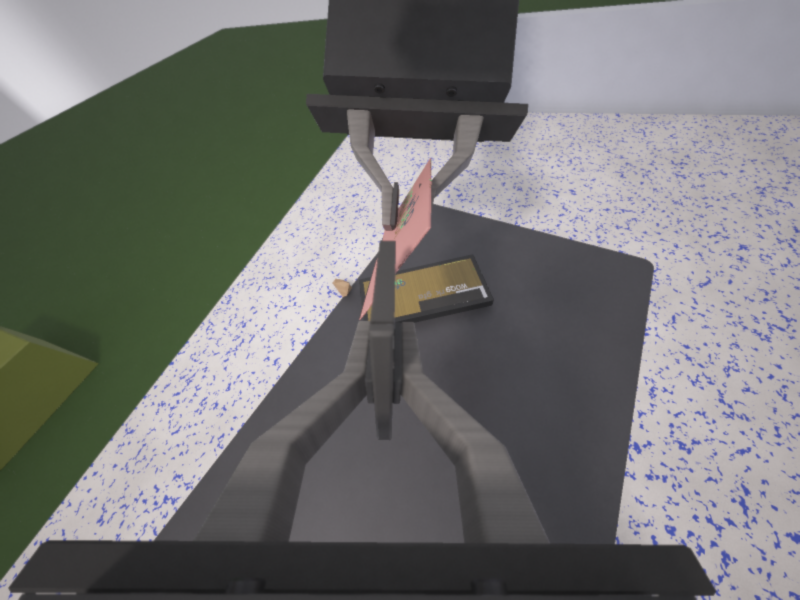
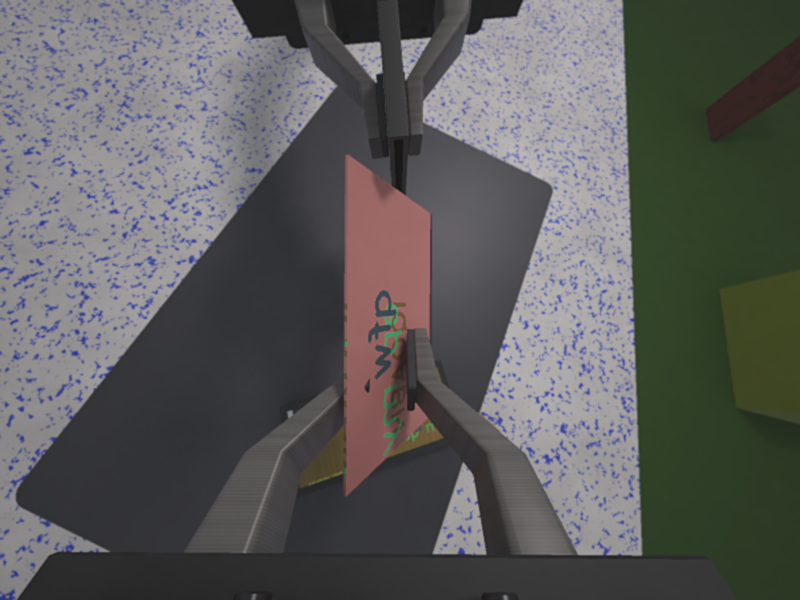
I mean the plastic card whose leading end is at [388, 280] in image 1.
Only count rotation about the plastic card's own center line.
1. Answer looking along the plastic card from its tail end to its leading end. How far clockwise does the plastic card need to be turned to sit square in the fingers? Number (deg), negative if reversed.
+30
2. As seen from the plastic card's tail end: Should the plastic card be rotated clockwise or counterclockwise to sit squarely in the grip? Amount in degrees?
30° clockwise
